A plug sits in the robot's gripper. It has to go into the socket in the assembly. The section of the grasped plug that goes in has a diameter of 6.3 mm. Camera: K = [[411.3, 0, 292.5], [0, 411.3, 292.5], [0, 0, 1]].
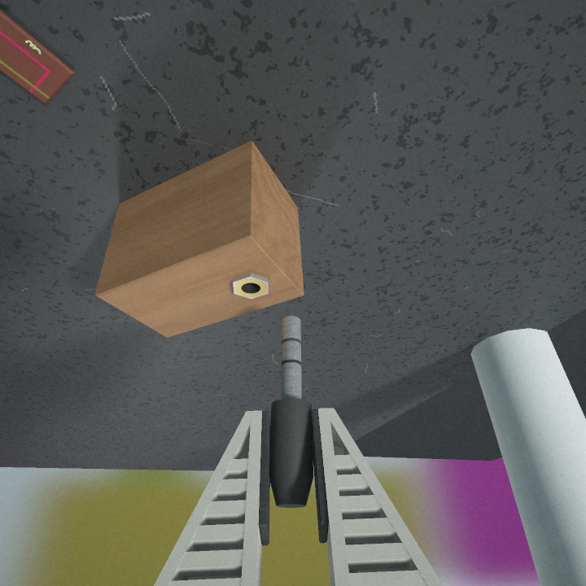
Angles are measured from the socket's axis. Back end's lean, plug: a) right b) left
b
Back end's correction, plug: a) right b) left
a
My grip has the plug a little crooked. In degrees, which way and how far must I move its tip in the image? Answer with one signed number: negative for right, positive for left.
3°
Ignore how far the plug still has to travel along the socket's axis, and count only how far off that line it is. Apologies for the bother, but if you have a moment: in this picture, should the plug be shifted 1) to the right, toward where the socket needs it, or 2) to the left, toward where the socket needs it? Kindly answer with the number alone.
2
